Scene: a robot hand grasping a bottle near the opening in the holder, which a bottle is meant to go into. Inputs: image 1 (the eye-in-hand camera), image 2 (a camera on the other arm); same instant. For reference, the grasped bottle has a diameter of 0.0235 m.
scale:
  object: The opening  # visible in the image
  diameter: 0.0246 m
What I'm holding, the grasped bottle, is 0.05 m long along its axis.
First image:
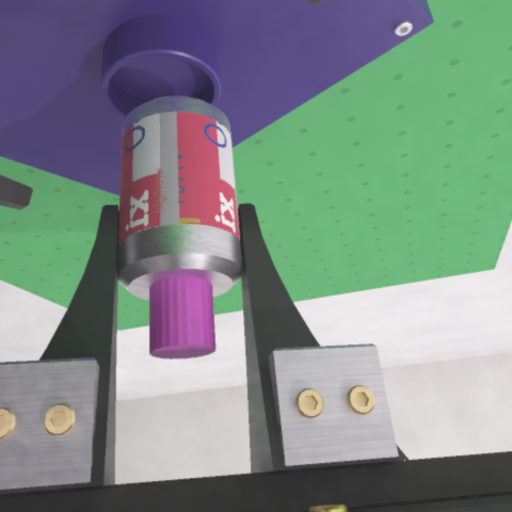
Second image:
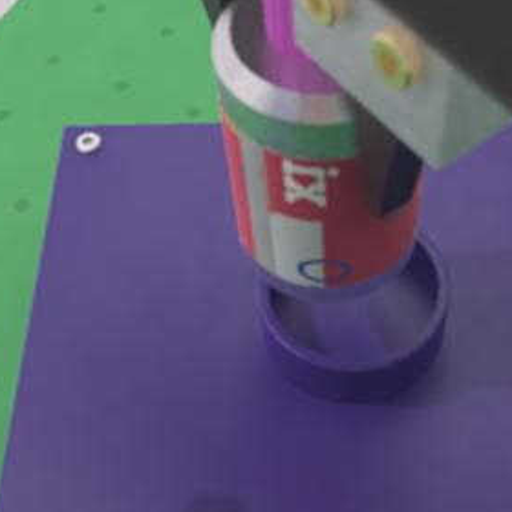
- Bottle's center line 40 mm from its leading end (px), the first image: x=181, y=299
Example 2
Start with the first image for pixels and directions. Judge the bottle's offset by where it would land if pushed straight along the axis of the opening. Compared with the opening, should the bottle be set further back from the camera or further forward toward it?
Further back
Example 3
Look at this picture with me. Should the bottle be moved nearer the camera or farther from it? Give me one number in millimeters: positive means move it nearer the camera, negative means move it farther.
-2 mm
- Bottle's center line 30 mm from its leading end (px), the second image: x=324, y=78
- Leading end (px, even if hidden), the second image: x=328, y=236
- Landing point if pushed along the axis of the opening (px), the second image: x=329, y=276
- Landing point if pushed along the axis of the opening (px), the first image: x=175, y=88
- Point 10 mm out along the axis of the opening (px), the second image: x=353, y=243
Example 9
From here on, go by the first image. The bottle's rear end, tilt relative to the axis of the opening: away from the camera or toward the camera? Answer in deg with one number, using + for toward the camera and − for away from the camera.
0.0
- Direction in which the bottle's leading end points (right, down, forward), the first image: [-0.07, -0.88, 0.47]
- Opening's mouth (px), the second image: x=353, y=284
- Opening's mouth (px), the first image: x=161, y=93
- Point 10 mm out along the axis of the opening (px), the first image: x=162, y=128
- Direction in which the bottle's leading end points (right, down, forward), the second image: [0.03, 0.55, 0.84]
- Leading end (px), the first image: x=176, y=123
